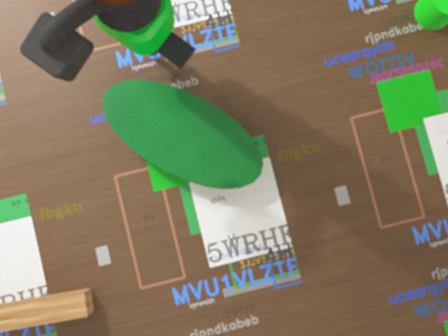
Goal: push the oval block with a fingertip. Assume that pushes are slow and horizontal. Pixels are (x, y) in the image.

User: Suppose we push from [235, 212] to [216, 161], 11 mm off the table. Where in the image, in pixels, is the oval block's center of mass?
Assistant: [183, 135]

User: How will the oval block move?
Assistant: It slides, and turns counterclockwise by about 15° (seen from above).
